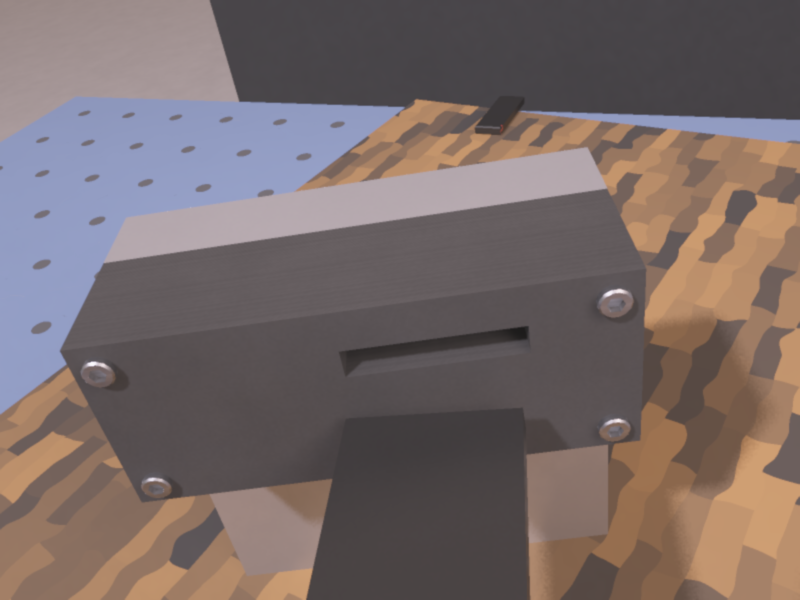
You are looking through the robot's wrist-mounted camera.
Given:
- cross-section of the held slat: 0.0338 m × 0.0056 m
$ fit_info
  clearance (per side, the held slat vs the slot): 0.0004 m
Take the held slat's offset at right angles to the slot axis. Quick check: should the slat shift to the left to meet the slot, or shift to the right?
It should shift to the right.
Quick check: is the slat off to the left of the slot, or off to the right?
It's off to the left.
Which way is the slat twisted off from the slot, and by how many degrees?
Counterclockwise, 2°
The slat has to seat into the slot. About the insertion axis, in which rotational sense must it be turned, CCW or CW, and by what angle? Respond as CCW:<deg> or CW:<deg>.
CW:2
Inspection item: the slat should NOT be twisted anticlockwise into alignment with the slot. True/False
True
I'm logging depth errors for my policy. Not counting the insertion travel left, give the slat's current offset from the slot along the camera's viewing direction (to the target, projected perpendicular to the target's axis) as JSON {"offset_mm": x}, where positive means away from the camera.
{"offset_mm": 14.6}
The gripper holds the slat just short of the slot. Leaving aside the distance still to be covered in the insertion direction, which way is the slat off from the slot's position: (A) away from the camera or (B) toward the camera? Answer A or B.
A
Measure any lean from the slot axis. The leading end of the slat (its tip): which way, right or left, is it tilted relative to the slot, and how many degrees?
Right, 7°
